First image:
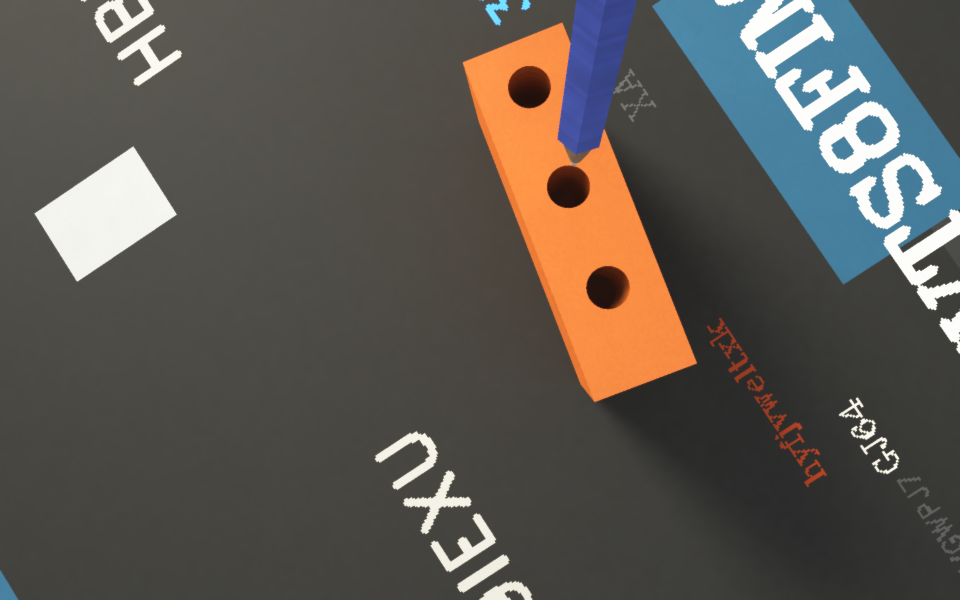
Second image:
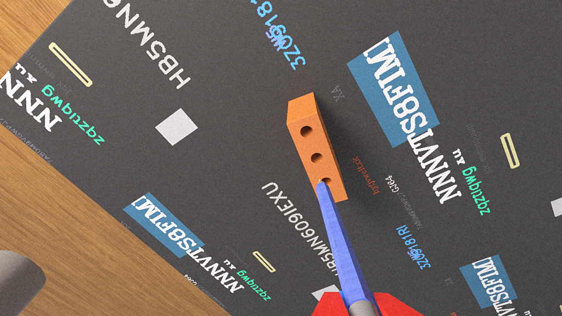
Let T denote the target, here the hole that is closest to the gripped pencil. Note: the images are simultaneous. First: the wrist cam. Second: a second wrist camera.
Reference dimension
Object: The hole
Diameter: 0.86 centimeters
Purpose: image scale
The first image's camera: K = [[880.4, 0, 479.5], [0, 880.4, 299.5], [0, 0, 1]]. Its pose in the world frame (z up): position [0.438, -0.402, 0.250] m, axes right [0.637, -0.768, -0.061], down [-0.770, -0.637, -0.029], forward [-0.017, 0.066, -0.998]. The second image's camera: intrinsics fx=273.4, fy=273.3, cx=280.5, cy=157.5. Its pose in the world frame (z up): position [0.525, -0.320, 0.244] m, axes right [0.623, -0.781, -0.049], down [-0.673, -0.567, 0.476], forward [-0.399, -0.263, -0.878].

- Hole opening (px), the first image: [568, 186]
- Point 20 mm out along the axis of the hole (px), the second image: [318, 173]
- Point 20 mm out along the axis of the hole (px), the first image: [572, 168]
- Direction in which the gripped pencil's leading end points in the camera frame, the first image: [0.03, 0.24, 0.97]
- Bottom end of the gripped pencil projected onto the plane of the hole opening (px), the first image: [568, 189]
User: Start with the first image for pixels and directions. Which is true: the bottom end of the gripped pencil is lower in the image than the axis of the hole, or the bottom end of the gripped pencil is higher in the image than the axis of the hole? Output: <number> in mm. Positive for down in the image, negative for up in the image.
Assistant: 0.5
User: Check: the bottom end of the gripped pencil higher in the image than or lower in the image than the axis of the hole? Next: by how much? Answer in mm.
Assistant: 0.5 mm lower
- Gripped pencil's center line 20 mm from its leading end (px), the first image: [584, 111]
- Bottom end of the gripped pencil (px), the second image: [319, 179]
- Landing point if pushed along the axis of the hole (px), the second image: [316, 158]
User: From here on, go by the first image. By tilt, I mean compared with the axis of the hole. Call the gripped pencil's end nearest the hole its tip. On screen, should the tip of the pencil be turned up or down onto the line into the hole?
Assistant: up
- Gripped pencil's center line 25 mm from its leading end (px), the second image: [325, 196]
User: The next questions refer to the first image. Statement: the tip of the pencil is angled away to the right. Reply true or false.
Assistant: false
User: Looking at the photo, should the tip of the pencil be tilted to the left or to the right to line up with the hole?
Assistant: To the right.
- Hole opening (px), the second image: [316, 158]
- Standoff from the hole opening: 27.0 mm
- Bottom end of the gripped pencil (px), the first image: [574, 164]
